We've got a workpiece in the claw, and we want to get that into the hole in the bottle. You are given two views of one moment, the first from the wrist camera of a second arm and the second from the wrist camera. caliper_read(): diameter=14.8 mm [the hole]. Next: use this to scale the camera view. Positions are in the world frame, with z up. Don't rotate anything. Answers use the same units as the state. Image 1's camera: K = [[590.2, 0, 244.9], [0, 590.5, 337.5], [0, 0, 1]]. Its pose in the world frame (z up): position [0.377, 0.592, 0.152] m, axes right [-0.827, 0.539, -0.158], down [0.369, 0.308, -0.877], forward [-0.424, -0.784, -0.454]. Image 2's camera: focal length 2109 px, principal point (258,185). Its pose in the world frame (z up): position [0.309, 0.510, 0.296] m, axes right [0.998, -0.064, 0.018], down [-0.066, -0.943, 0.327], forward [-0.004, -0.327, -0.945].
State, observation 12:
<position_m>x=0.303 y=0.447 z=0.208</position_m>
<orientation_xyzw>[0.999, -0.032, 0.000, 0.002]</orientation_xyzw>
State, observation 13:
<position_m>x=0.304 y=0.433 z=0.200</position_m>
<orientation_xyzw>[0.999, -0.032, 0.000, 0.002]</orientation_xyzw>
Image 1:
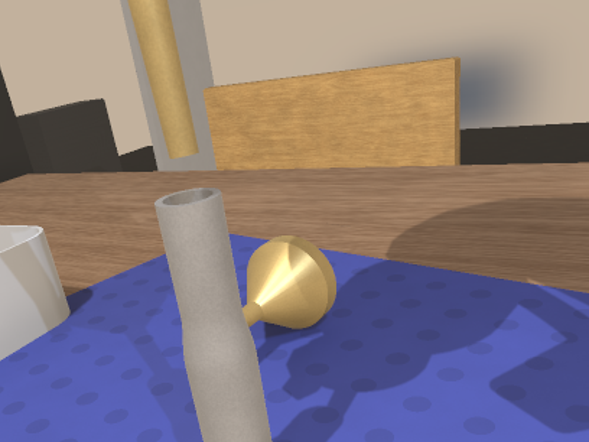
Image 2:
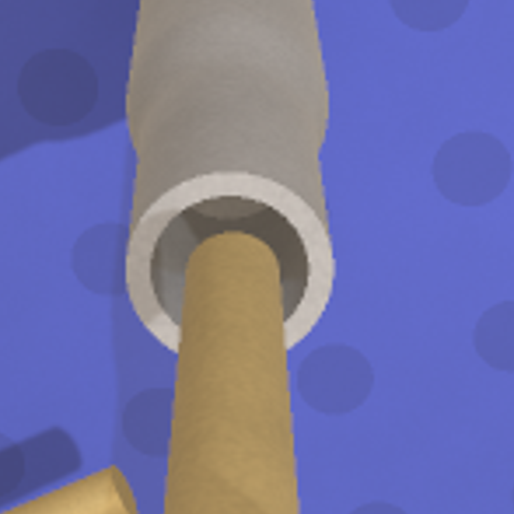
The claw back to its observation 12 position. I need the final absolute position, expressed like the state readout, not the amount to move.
x=0.303 y=0.447 z=0.208
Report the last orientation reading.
[0.999, -0.032, 0.000, 0.002]
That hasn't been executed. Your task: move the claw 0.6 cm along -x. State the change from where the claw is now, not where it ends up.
x=-0.006 y=0.000 z=0.000
